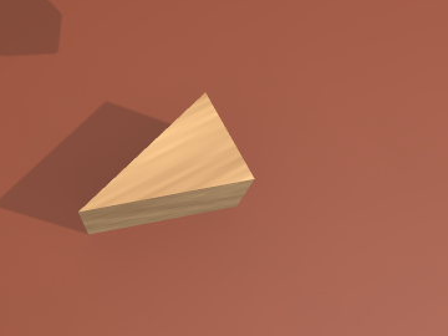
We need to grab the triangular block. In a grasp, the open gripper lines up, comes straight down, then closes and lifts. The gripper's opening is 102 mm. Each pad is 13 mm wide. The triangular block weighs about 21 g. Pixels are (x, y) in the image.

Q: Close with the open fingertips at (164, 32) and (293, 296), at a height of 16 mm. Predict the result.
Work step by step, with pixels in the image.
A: Way in: clear.
The fingers overlap it by 29 mm from their tips.
Width at the pads: 30 mm
Once gripped, the pads press on it head-on.
Weight: about 21 g
Center of mass: (176, 176), 16 mm horizontally from the middle of where it's gripped
The pads can hold that.
Answer: It's held firmly, and lifts cleanly.
